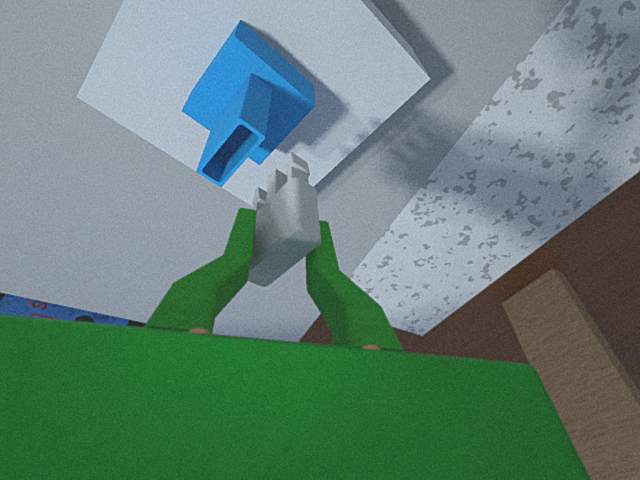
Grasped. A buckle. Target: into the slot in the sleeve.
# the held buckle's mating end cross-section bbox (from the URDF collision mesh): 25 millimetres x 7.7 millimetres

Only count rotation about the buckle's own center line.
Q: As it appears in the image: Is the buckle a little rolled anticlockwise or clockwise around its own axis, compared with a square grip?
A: Clockwise
